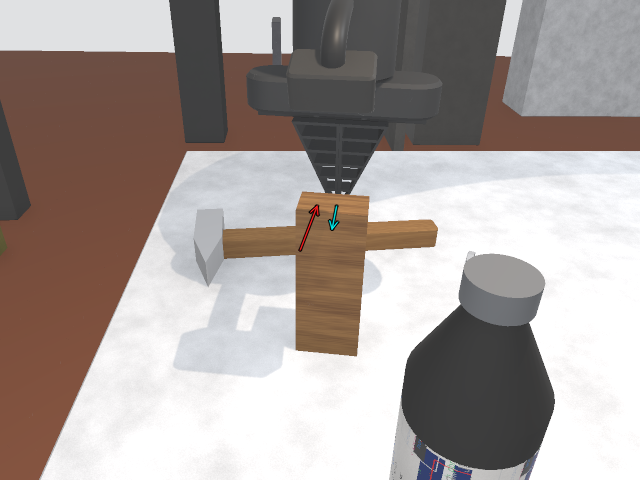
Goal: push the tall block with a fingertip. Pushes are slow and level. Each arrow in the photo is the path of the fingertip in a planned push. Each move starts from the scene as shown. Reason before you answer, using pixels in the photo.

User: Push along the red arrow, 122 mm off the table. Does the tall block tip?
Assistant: Center of mass: [330, 277]
Path: [300, 250] to [317, 206]
The push is 122 mm up, and the edge of the base is 18 mm past the center of mass.
Tipping takes table friction over about 0.1, and most tables have more.
Answer: Yes

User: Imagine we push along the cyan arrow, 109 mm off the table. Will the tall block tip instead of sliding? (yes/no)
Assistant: Center of mass: [330, 277]
Path: [336, 206] to [332, 229]
The push is 109 mm up, and the edge of the base is 16 mm past the center of mass.
Tipping takes table friction over about 0.1, and most tables have more.
Answer: yes
